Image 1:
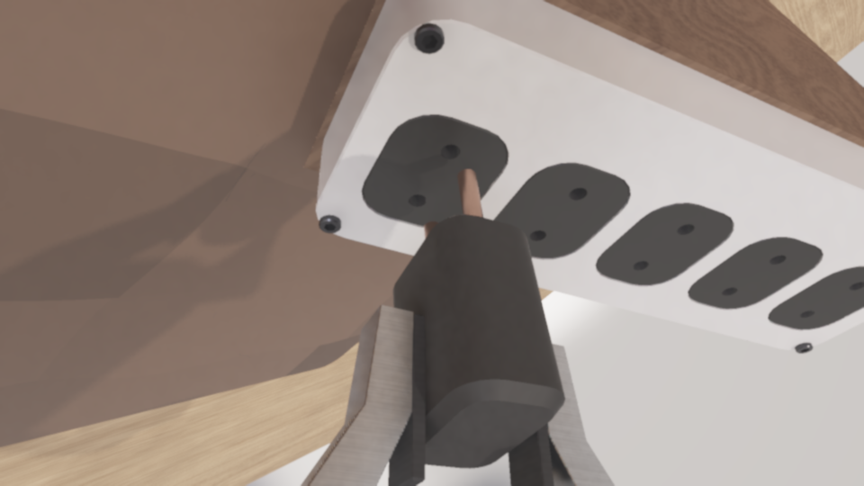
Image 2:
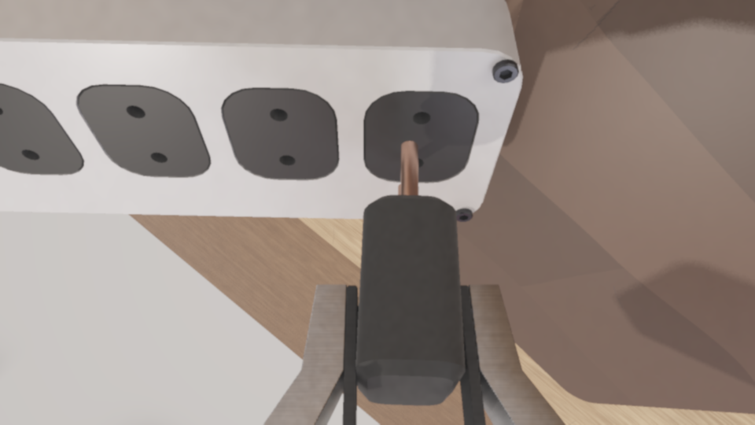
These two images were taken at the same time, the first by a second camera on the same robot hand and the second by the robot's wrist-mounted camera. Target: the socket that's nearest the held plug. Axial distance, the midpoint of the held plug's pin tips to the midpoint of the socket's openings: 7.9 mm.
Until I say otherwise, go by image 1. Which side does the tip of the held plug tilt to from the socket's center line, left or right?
Left

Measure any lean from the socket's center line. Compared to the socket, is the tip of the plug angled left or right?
Left.

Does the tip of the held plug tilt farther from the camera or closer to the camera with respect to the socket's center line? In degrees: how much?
Farther, 2°

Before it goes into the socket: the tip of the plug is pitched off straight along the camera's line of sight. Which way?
Away from the lens

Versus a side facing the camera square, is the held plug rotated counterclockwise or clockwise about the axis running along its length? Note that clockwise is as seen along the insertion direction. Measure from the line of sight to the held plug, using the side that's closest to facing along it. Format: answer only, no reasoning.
Clockwise

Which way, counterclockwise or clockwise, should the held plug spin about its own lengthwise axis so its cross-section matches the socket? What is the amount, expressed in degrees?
Clockwise, 1°
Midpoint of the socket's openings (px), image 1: [433, 177]
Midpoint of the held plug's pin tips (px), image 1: [448, 201]
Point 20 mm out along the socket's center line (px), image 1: [437, 239]
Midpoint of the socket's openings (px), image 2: [418, 141]
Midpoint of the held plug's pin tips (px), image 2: [407, 166]
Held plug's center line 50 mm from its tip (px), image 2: [407, 347]
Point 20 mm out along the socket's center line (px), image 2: [421, 200]
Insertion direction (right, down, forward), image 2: [0.02, -0.83, 0.55]
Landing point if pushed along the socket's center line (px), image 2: [406, 144]
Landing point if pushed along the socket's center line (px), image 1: [446, 178]

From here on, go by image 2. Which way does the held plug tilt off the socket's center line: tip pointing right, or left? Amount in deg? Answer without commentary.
Right, 1°
